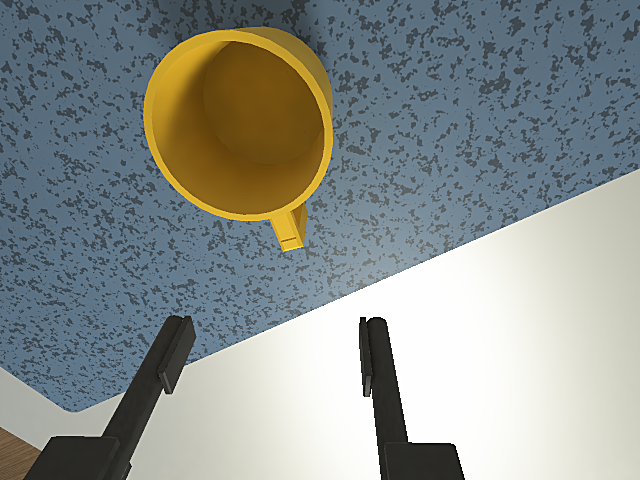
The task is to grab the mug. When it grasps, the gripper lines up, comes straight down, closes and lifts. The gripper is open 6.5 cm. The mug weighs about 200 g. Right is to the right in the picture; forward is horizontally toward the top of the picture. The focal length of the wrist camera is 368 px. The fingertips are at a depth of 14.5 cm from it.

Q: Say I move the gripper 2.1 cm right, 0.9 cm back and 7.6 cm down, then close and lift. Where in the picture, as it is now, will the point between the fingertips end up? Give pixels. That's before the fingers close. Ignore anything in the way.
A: (329, 245)

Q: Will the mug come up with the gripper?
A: No.
